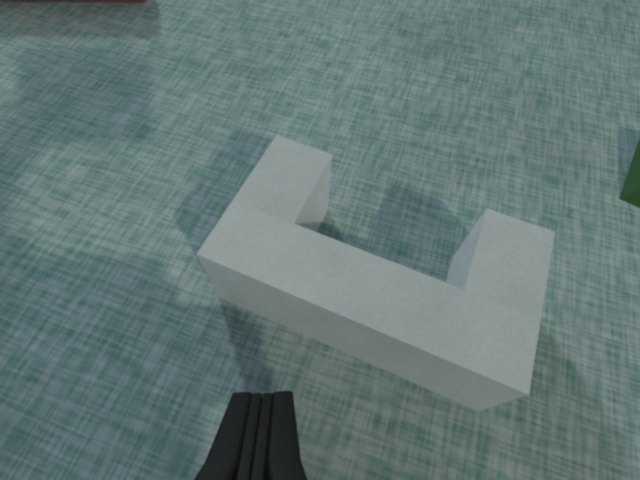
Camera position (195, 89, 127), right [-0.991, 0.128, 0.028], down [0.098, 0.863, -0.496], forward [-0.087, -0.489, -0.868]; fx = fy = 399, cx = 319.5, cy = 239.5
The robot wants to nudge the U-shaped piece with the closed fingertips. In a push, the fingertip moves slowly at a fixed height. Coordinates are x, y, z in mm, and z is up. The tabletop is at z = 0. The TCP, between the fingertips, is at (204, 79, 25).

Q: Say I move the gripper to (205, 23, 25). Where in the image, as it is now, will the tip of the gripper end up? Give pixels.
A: (250, 221)

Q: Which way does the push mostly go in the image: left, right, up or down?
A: up

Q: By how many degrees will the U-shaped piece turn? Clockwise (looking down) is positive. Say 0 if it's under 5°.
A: 23
